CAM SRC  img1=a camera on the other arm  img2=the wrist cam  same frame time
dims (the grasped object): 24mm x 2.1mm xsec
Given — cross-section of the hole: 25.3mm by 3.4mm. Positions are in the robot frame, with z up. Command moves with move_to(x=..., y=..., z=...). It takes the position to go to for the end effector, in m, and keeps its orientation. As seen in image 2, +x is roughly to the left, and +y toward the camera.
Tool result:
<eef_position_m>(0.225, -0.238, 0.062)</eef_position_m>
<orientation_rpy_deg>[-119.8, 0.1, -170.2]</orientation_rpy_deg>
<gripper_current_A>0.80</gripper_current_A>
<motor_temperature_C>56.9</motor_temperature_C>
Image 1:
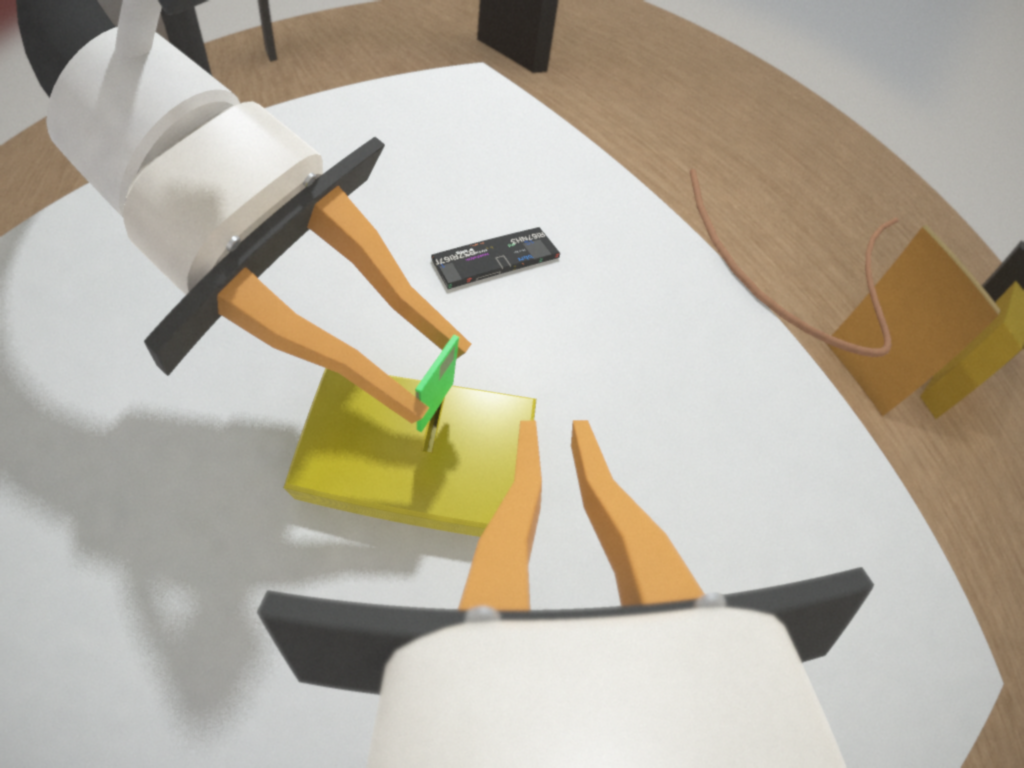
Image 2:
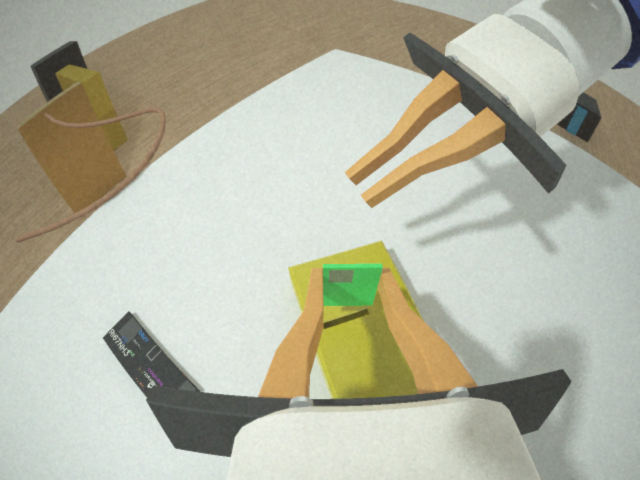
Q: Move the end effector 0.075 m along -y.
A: move_to(x=0.225, y=-0.313, z=0.062)

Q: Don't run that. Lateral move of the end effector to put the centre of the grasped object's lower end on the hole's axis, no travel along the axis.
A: move_to(x=0.224, y=-0.237, z=0.062)
